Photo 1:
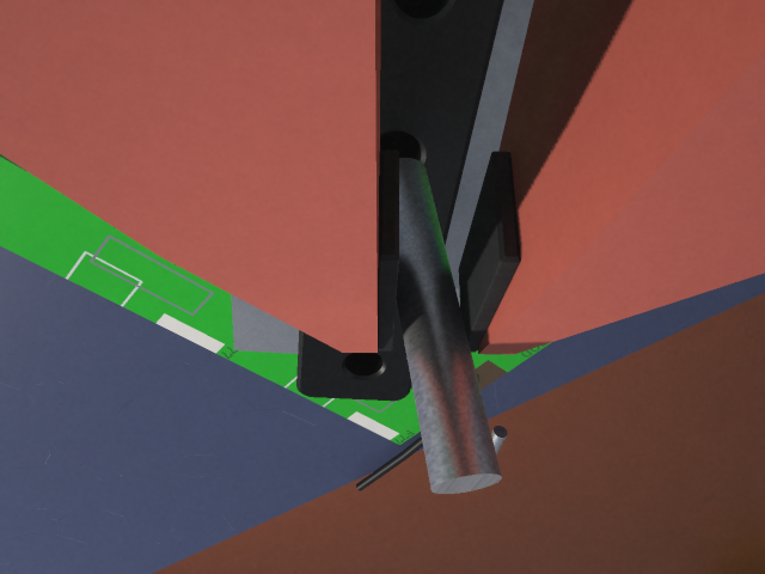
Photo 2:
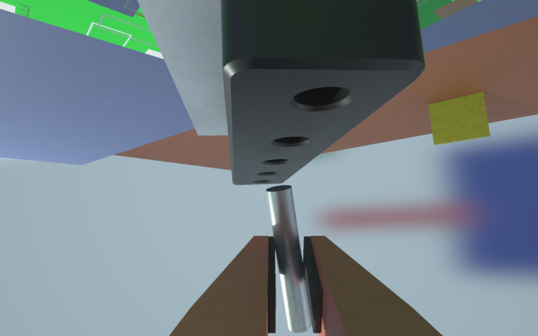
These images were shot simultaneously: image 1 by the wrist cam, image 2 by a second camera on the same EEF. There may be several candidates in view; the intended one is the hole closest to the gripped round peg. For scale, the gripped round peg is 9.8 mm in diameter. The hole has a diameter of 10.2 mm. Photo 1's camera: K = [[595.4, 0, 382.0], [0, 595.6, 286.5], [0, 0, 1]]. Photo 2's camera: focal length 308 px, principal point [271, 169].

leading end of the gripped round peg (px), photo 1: [400, 176]
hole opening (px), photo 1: [396, 156]
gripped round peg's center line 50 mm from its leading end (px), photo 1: [456, 436]
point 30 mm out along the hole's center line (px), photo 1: [407, 245]
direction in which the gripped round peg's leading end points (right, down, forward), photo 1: [-0.14, -0.84, 0.52]
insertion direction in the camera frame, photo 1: [-0.04, -0.65, 0.76]
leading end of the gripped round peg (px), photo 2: [278, 188]
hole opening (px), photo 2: [277, 162]
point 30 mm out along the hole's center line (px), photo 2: [281, 241]
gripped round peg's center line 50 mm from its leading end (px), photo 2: [297, 309]
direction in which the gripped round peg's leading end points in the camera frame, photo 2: [-0.15, -0.98, -0.15]
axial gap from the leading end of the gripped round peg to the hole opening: 10 mm
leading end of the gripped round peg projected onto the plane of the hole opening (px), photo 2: [277, 161]
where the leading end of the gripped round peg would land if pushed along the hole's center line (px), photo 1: [397, 150]

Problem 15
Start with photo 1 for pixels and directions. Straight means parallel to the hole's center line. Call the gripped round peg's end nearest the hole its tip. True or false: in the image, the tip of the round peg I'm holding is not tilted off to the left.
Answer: False

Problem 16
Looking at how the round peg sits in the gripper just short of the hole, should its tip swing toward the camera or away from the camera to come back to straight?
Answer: Its tip should swing 18° away from the camera.

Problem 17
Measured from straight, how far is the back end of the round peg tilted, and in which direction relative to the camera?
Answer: 18°, away from the camera

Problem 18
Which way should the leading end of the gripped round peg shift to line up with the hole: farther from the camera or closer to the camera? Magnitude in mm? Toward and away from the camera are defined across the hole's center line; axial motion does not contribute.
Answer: farther, 1 mm

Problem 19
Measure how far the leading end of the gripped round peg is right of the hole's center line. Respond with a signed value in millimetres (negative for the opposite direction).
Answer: 0
